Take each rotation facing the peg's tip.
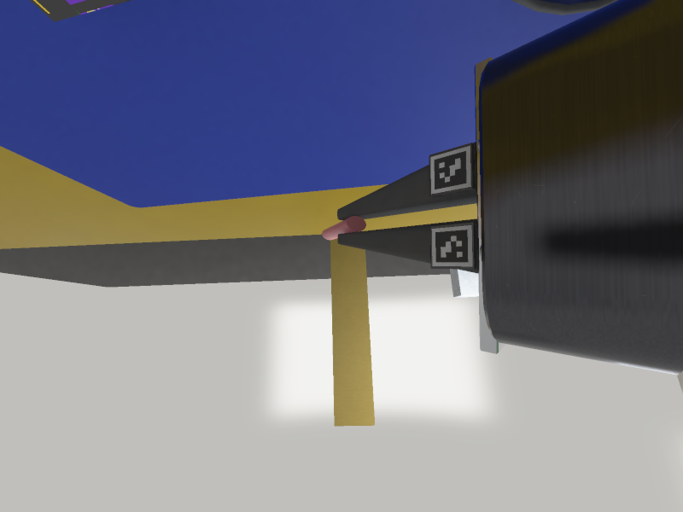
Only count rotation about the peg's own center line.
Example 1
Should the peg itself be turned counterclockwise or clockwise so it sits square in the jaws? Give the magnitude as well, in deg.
10° clockwise
